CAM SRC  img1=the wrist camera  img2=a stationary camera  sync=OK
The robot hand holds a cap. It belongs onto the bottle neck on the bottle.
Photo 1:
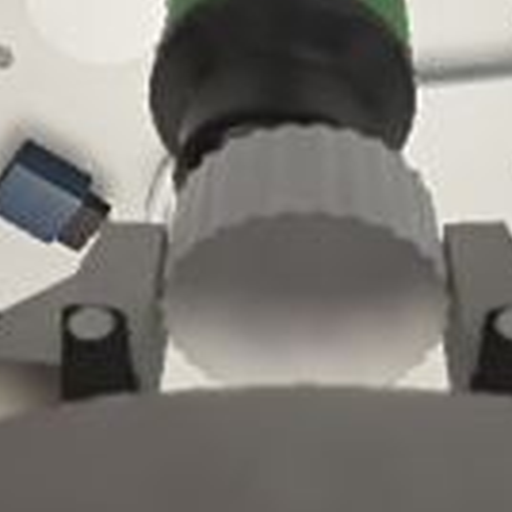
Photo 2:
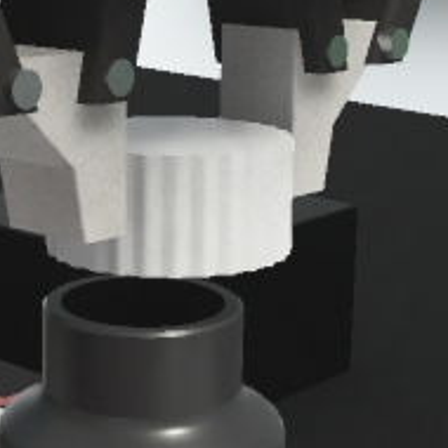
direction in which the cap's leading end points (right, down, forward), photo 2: [-0.01, 0.98, 0.19]
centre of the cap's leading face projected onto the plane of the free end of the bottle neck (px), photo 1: (306, 193)
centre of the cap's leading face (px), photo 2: (168, 247)
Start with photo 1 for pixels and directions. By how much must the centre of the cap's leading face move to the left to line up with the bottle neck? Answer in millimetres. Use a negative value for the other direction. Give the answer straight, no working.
4.1
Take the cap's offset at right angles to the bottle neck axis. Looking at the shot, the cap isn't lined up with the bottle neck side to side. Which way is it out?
Right
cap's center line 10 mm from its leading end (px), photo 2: (169, 175)
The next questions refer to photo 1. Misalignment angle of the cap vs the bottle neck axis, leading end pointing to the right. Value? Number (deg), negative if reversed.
-1
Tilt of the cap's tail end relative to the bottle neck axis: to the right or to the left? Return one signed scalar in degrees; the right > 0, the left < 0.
1
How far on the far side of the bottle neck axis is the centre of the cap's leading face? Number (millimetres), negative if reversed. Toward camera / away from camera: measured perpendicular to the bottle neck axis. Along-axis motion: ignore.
0.5
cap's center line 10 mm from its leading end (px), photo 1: (304, 283)
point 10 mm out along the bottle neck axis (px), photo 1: (270, 241)
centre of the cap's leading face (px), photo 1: (304, 228)
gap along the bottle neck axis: 6.8 mm
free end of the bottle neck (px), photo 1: (275, 188)
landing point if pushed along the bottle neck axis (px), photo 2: (167, 295)
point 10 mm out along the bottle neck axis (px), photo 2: (144, 229)
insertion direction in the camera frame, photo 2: [-0.02, 0.97, 0.24]
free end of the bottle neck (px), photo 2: (143, 300)
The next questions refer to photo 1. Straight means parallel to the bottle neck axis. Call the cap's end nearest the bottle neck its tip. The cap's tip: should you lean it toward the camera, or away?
toward
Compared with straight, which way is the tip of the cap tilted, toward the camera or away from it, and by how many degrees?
Away from the camera, 2°
